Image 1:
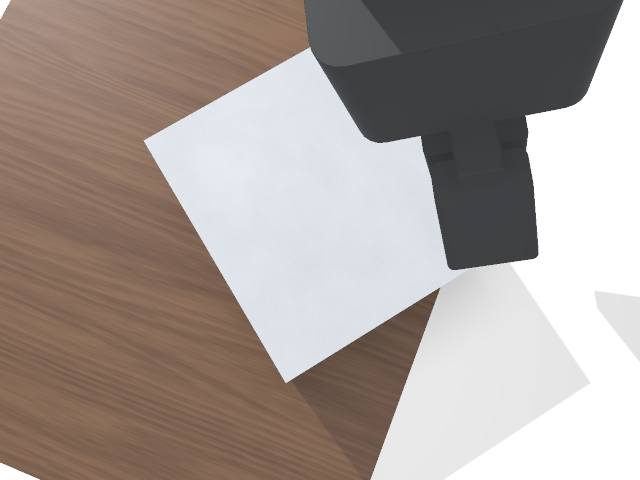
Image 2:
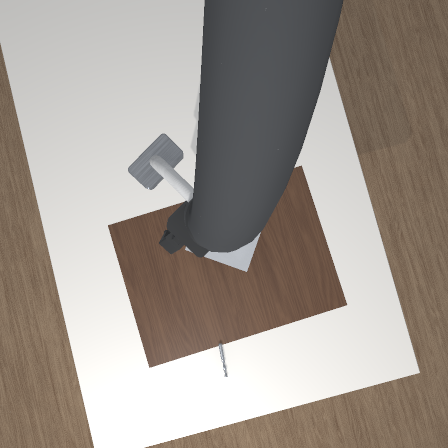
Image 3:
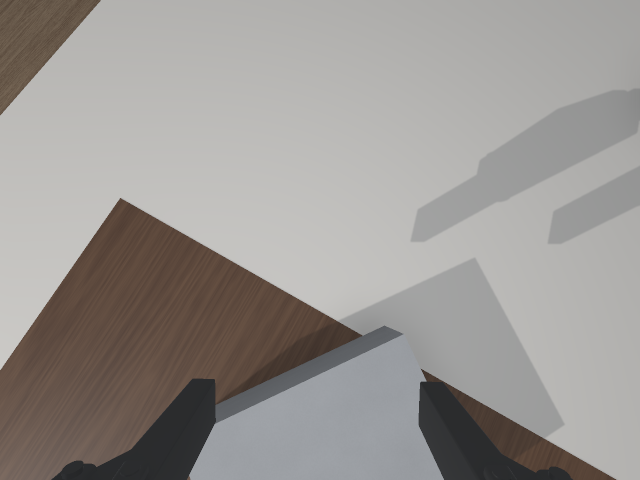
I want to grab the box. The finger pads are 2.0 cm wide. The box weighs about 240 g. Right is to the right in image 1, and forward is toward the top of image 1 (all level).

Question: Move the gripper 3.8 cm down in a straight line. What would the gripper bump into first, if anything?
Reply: Nothing
